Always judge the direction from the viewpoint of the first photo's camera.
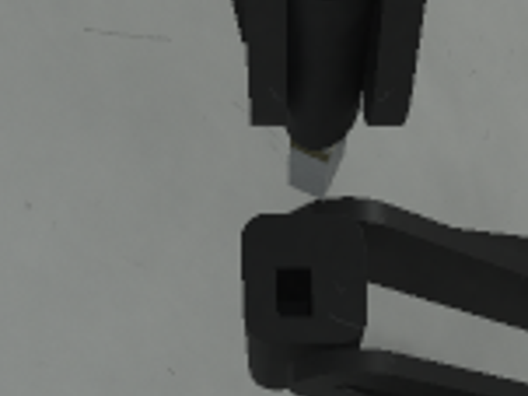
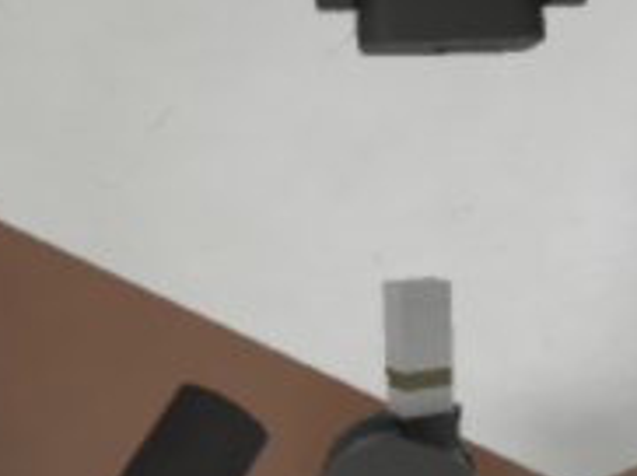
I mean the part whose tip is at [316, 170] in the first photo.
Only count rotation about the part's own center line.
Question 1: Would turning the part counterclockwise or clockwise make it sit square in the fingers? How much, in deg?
counterclockwise, 25 deg
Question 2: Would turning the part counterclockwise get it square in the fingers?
yes
